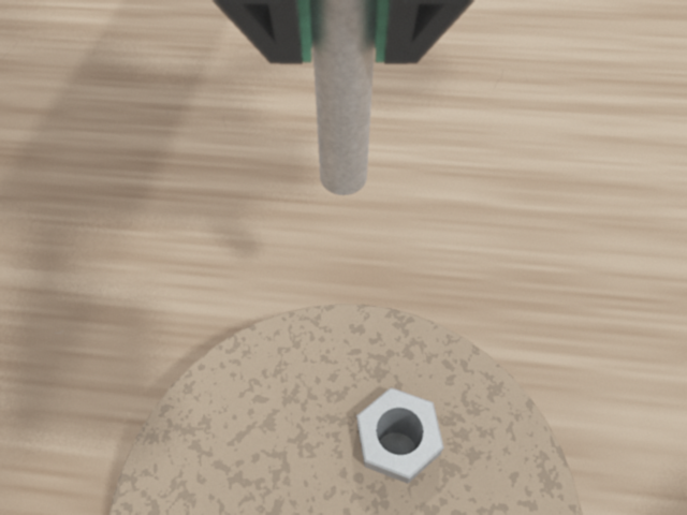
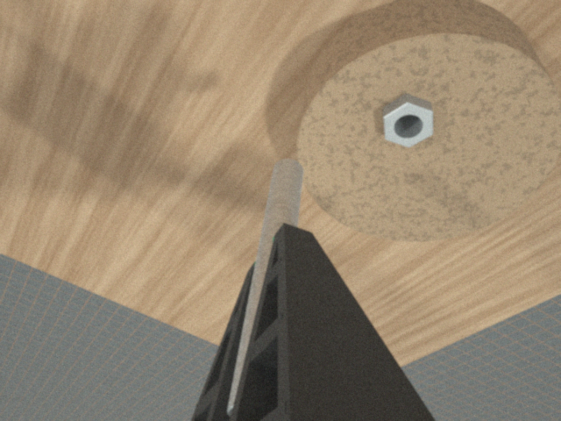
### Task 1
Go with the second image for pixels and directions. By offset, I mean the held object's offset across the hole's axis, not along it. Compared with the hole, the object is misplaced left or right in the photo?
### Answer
Left
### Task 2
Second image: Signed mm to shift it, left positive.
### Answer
-35.8 mm
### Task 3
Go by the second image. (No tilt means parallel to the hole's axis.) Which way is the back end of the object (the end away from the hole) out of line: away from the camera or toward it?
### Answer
Toward it
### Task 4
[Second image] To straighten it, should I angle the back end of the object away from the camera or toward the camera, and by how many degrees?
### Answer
Away from the camera, 2 degrees
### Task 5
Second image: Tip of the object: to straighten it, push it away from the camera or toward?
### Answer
Toward
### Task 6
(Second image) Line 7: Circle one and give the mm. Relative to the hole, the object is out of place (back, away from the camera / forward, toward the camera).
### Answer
Forward, toward the camera, 11.0 mm
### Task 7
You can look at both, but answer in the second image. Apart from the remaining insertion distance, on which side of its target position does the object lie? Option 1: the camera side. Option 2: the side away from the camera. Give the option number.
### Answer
1
